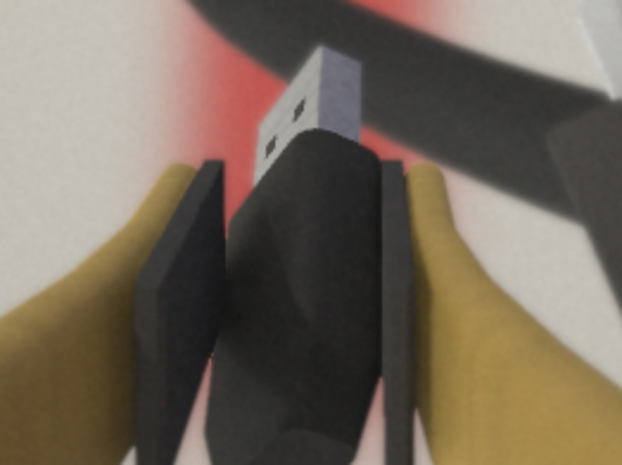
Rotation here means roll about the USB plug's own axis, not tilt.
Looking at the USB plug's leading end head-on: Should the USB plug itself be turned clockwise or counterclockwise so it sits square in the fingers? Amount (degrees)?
Clockwise, 31°
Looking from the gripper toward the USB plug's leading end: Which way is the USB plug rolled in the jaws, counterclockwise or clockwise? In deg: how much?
Clockwise, 31°
